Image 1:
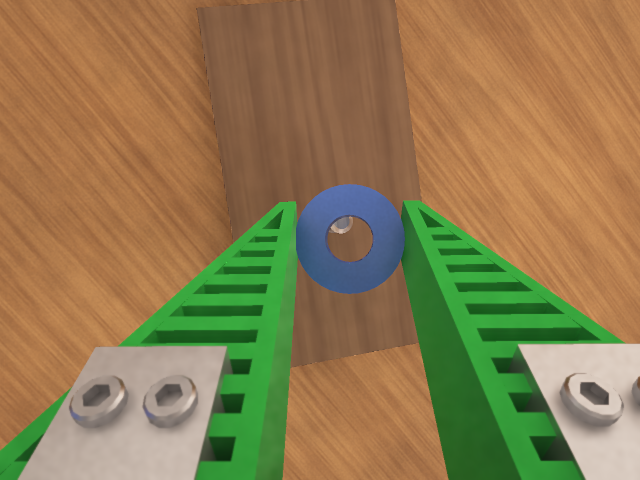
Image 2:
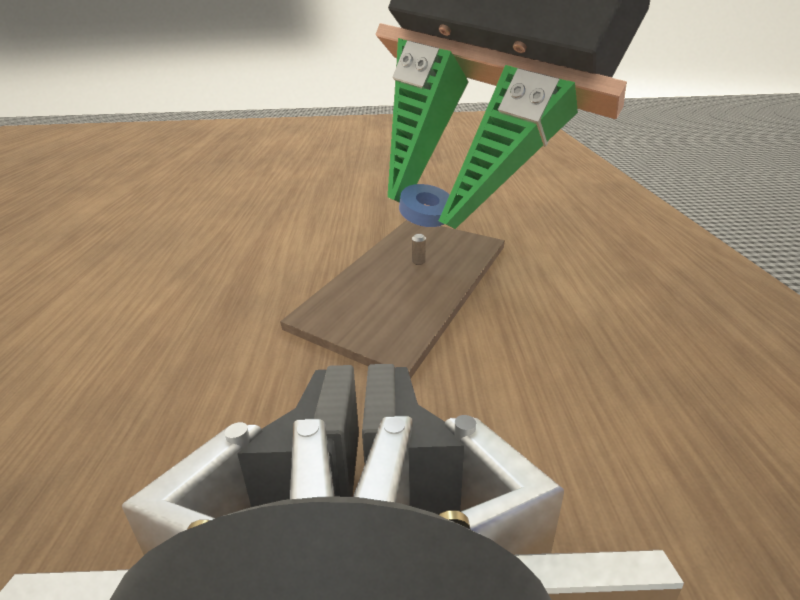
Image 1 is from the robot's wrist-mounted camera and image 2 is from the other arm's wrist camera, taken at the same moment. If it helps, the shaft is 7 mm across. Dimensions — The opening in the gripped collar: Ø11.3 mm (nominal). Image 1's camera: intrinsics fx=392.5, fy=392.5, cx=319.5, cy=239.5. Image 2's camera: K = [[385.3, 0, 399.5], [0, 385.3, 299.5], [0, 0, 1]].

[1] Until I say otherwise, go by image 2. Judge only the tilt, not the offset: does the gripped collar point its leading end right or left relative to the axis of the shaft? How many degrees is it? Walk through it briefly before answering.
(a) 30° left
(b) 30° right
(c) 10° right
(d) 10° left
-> Leading end at (425, 211)
10 mm back along its center line: (429, 193)
If it were straight, that would be at (425, 191)
The difference has a component of 3.7 px right
At about 2.15 px/mm, that's 3.7 / 2.15 = 1.7 mm
Its back end leans asin(1.7 / 10) = 10° that way, so its leading end points left
Final answer: d
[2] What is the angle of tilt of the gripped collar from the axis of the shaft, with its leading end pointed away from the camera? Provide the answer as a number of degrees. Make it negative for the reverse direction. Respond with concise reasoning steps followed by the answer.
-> Leading end at (425, 211)
10 mm back along its center line: (429, 193)
If it were straight, that would be at (425, 191)
The difference has a component of 1.4 px closer to the camera
At about 0.82 px/mm, that's 1.4 / 0.82 = 1.7 mm
Its back end leans asin(1.7 / 10) = 10° that way, so its leading end points farther from the camera
Final answer: 10
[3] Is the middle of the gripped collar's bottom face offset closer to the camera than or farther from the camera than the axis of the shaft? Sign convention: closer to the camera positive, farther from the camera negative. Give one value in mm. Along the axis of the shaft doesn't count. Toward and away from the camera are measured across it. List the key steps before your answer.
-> Leading end at (425, 211), shaft at (418, 236)
Gap along the axis ≈ 11.3 mm
Pushed straight on, it lands at (424, 232)
Its miss has a component of 3.6 px farther from the camera
Scale that way ≈ 0.94 px/mm
Offset = 3.6 / 0.94 = 3.8 mm
Final answer: -3.8
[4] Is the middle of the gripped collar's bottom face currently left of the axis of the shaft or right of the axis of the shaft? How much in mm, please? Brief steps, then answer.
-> Leading end at (425, 211), shaft at (418, 236)
Gap along the axis ≈ 11.3 mm
Pushed straight on, it lands at (424, 232)
Its miss has a component of 5.7 px right
Scale that way ≈ 2.02 px/mm
Offset = 5.7 / 2.02 = 2.8 mm
Final answer: right, 2.8 mm
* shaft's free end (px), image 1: (341, 220)
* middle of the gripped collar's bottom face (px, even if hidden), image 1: (349, 239)
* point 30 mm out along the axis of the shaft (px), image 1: (369, 218)
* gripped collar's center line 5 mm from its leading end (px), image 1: (349, 239)
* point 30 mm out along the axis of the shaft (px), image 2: (419, 175)
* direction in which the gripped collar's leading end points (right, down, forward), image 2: [-0.14, 0.67, 0.73]
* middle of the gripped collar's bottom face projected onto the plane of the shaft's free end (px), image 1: (341, 238)
